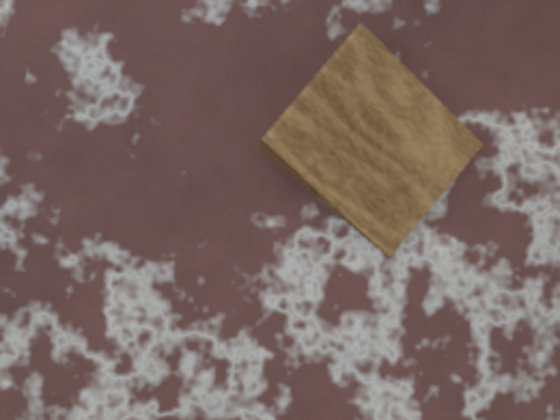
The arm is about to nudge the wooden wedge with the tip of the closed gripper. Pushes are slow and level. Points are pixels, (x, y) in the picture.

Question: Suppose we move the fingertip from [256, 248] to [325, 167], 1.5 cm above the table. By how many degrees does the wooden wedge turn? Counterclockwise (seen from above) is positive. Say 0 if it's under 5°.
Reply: 0
